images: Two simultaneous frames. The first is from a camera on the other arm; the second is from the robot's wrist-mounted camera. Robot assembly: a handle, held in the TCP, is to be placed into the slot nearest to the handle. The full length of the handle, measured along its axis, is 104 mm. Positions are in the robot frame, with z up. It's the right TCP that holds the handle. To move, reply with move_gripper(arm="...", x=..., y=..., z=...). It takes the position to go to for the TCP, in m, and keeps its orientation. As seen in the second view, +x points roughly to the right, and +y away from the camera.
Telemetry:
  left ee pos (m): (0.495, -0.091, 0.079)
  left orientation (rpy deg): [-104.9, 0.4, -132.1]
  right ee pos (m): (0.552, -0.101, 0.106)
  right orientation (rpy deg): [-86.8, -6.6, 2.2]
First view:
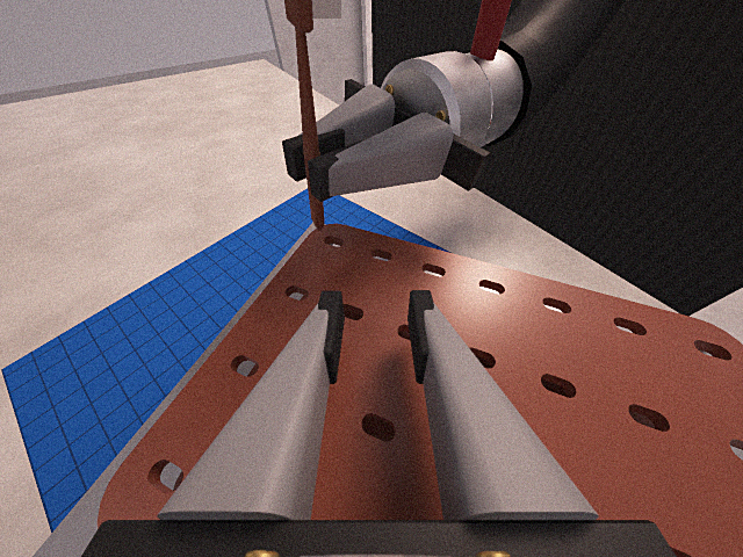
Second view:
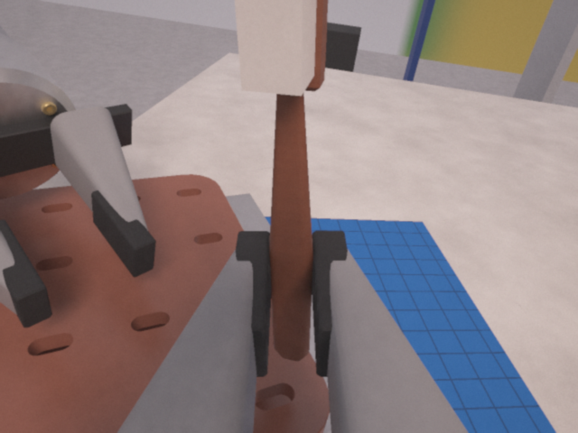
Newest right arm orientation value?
[-86.8, -6.6, 2.2]

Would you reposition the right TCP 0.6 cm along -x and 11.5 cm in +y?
move_gripper(arm="right", x=0.546, y=0.014, z=0.106)

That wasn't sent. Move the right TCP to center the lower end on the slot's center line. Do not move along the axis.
move_gripper(arm="right", x=0.549, y=-0.107, z=0.106)
